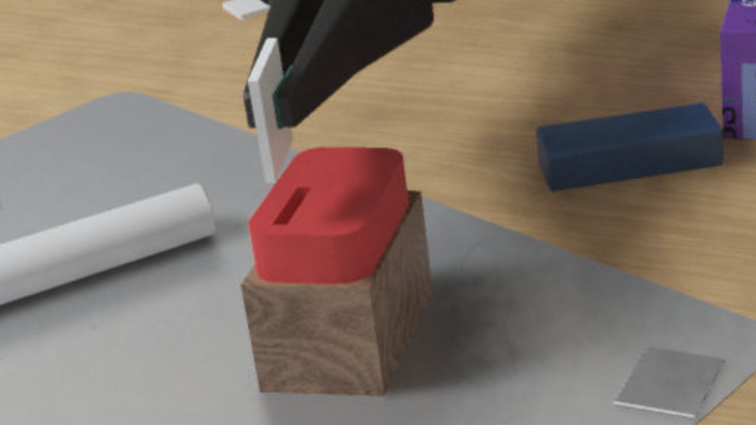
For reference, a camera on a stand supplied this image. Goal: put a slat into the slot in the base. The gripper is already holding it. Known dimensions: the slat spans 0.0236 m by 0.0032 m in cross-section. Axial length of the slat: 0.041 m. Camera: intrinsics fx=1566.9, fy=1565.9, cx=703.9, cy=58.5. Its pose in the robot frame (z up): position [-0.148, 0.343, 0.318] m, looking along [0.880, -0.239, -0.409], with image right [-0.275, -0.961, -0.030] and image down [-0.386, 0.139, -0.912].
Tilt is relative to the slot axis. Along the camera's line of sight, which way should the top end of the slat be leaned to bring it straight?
Away from the camera

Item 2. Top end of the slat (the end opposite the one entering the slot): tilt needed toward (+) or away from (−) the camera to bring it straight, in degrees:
-11°

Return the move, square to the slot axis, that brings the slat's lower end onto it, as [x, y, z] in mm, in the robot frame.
[3.7, -1.5, 0.0]

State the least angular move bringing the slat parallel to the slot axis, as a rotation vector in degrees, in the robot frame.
[0, 11, 0]

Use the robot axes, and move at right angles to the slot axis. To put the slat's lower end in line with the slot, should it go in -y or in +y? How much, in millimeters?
1.5 mm -y

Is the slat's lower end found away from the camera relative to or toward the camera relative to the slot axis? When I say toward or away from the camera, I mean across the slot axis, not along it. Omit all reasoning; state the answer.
Toward

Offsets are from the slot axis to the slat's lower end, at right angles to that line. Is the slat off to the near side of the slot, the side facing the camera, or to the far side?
near

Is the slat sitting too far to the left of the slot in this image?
Yes

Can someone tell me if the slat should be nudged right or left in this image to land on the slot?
It should be nudged right.

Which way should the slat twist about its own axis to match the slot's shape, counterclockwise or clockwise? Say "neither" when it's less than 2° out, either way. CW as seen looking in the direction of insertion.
Clockwise
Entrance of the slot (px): (292, 205)
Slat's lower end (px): (279, 160)
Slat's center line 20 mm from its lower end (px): (271, 112)
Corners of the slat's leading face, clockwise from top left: (283, 138), (293, 139), (275, 183), (265, 183)
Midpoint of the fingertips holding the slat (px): (268, 112)
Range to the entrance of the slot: 54.7 cm
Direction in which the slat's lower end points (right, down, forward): [-0.02, 0.82, 0.57]
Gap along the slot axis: 19.2 mm
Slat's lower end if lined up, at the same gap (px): (284, 155)
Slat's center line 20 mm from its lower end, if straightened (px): (271, 106)
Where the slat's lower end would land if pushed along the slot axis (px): (288, 211)
